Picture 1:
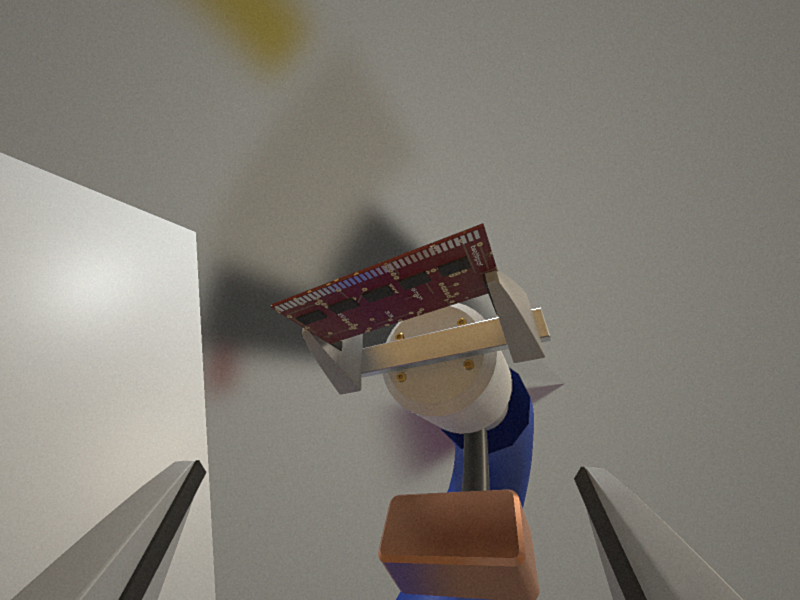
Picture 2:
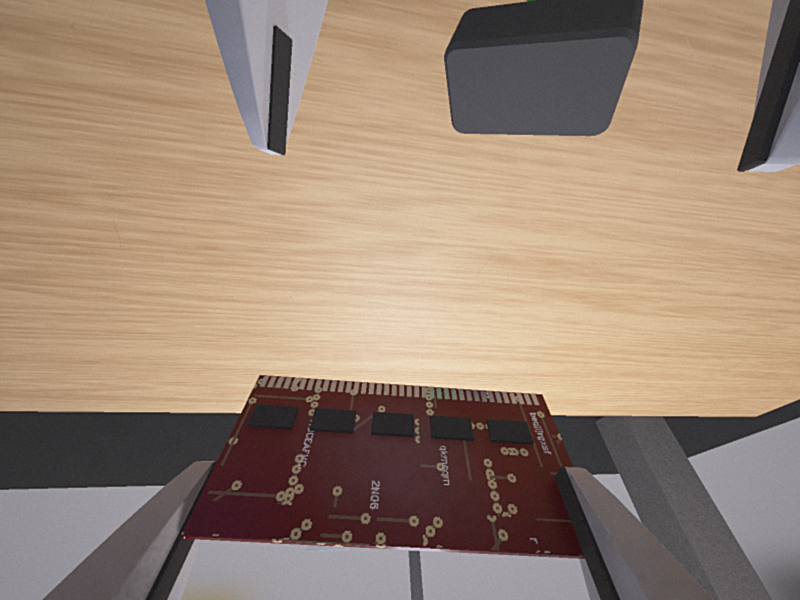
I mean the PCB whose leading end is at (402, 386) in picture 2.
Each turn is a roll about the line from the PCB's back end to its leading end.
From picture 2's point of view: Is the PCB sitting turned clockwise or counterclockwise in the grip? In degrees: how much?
clockwise, 4 deg
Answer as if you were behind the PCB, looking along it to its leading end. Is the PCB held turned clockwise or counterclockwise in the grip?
clockwise
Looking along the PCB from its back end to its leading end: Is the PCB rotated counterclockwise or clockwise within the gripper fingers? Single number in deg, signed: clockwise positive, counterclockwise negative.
4
